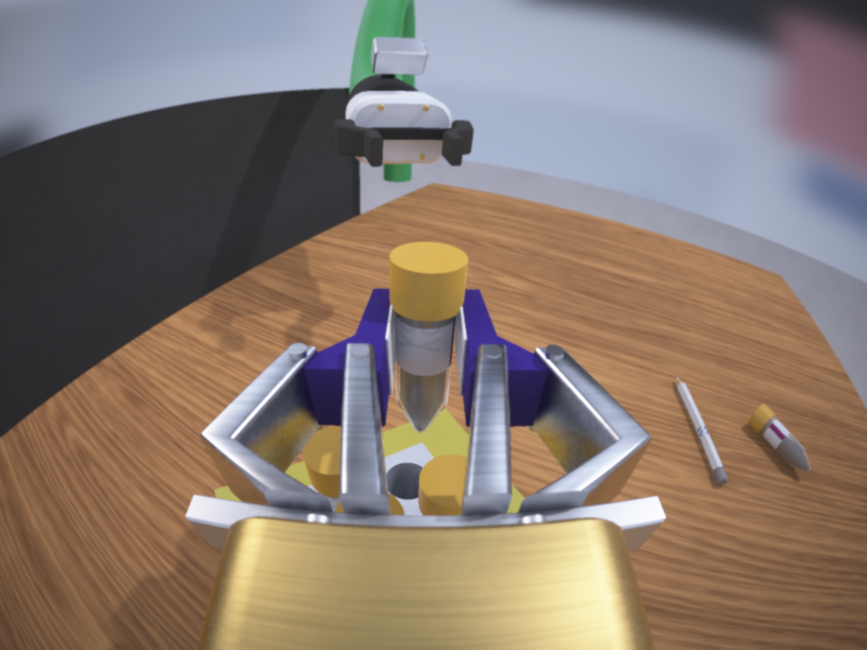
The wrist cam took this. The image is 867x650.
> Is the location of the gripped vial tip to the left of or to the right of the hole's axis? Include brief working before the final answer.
Leading end at [420, 428], hole at [407, 480]
Gap along the axis ≈ 35.0 mm
Pushed straight in, it lands at [418, 480]
Its miss has a component of 10.6 px to the right
Scale that way ≈ 2.28 px/mm
Offset = 10.6 / 2.28 = 4.6 mm
=> right
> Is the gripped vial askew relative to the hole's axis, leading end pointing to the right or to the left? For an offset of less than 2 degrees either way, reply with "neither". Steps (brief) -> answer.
Leading end at [420, 428]
50 mm back along its center line: [425, 316]
If it were straight, that would be at [425, 316]
The difference has a component of 0.0 px to the left
At about 3.33 px/mm, that's 0.0 / 3.33 = 0.0 mm
Its upper end leans asin(0.0 / 50) = 0° that way
=> neither
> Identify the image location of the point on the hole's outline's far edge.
[408, 462]
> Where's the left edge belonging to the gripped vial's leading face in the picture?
[414, 428]
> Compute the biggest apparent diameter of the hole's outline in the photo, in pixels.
46 px
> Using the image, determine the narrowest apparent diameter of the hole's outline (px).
37 px
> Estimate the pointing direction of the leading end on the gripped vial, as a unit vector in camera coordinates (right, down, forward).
[-0.05, 0.83, 0.55]
